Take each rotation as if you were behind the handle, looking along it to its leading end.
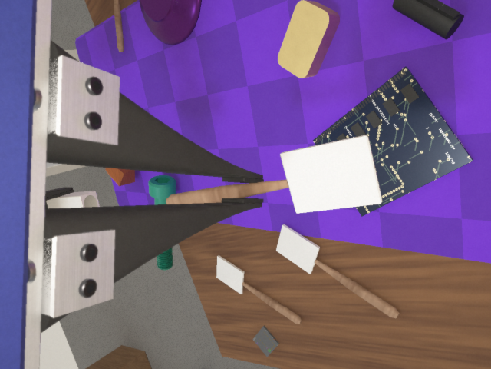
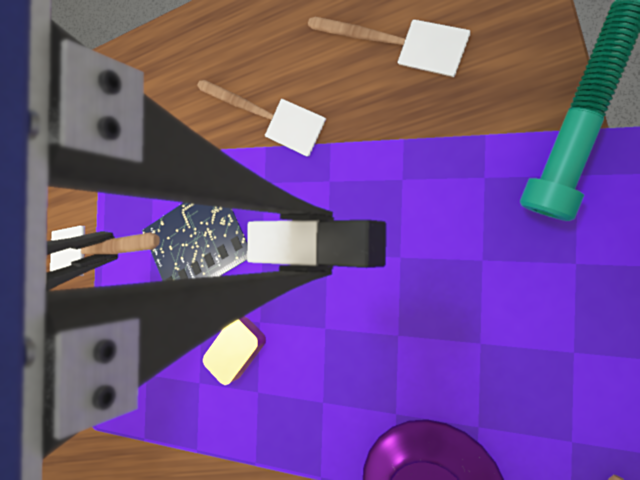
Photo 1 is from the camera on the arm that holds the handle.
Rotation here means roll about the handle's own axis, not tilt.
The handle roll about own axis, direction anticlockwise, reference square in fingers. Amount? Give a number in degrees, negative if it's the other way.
20

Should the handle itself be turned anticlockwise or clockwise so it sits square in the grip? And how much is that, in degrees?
20 deg clockwise
